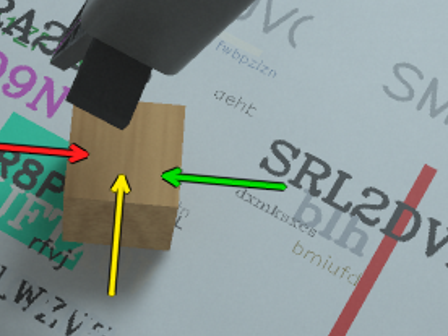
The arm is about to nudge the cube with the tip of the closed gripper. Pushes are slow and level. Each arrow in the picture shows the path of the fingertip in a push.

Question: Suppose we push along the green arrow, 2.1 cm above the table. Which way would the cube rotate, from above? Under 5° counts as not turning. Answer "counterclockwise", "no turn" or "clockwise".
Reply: no turn
